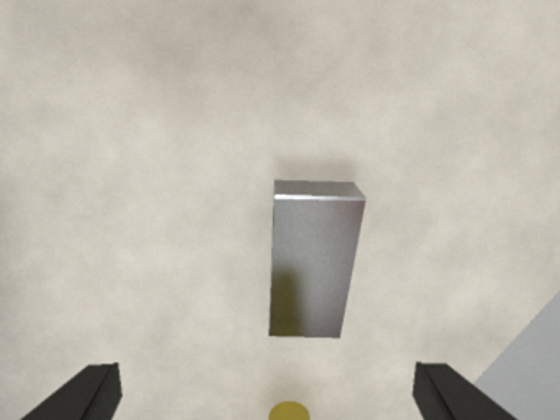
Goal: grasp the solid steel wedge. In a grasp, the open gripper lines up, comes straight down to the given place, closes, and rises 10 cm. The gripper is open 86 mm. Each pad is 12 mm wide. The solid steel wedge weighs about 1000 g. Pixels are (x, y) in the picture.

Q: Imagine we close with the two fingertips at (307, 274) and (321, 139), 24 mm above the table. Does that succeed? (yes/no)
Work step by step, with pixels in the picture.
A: Way in: clear.
The fingers overlap it by 15 mm from their tips.
They meet a corner or a slope.
That's too steep for friction to hold.
Answer: no
